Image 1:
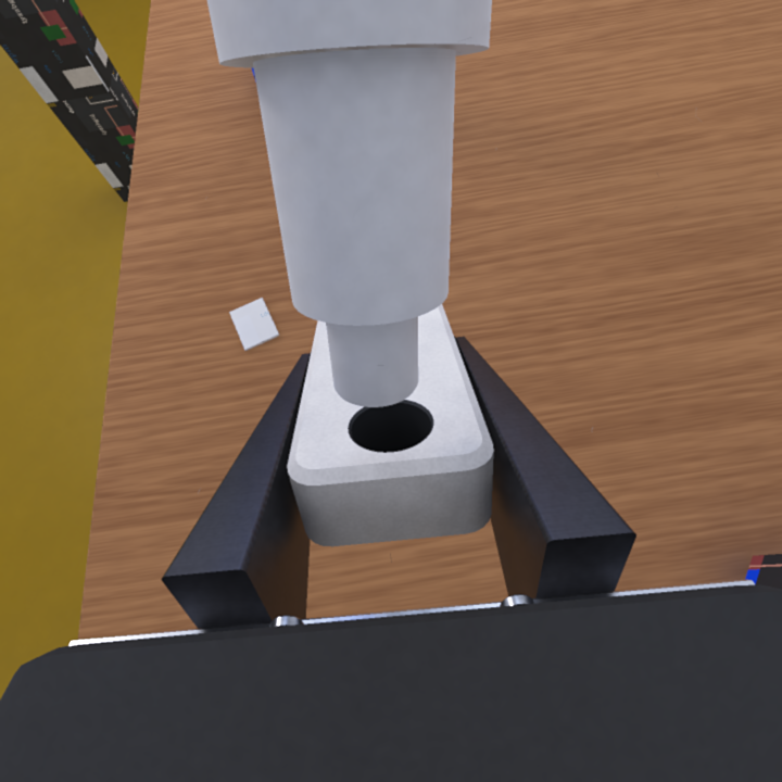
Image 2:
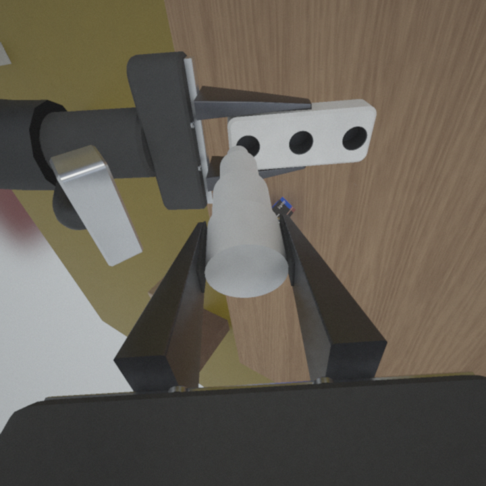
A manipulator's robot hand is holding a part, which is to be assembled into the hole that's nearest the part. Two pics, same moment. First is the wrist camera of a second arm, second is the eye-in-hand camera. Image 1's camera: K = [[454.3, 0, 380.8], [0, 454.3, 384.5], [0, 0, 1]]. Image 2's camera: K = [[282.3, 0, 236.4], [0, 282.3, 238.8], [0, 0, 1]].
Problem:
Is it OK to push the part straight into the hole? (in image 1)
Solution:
No. Swing the part's tail end 3° left, pivoting on its tip. Move the part 2 mm right and 8 mm farther from the camera. Then slide it straight in.
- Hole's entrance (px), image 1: (390, 423)
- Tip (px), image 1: (376, 383)
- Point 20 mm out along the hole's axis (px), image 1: (380, 340)
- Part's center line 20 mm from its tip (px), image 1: (369, 275)
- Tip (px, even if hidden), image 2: (237, 155)
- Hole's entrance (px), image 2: (247, 147)
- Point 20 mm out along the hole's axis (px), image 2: (249, 159)
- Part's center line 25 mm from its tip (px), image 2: (239, 174)
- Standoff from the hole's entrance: 16 mm
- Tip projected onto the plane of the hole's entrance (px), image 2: (236, 146)
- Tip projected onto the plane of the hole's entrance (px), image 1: (385, 449)
